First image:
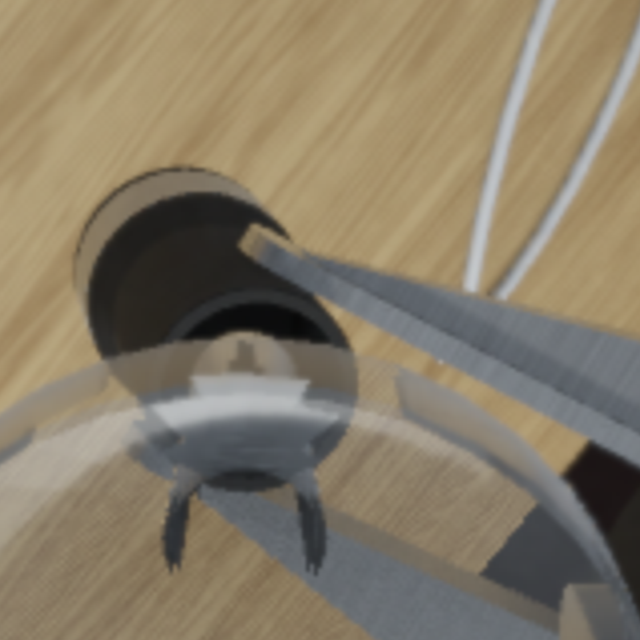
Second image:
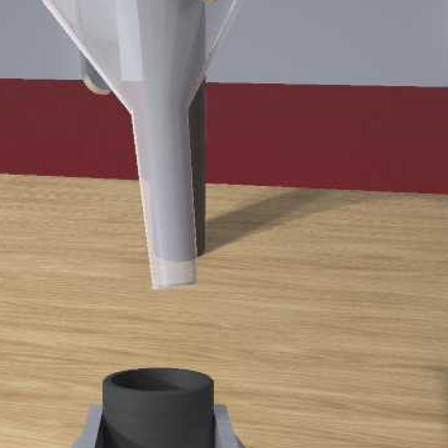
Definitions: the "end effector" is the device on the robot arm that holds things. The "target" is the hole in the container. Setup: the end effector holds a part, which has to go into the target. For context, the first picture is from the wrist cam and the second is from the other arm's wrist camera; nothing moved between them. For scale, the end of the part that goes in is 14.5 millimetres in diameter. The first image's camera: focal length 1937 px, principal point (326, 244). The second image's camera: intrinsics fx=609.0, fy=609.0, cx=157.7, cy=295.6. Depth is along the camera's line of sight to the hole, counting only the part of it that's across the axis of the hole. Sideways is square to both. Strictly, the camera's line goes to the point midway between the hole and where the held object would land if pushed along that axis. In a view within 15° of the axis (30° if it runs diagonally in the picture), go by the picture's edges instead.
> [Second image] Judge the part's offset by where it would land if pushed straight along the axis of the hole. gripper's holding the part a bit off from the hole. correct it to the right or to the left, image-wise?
to the left
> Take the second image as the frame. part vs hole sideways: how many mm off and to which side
4.4 mm, right
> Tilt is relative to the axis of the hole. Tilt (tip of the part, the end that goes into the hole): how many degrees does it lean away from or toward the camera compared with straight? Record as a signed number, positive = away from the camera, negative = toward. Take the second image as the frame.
-8.8°
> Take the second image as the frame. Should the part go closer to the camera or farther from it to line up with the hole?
Closer
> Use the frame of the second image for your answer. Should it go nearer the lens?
Yes
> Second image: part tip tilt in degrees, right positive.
5.4
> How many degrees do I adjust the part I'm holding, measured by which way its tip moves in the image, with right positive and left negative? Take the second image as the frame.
-5.4°
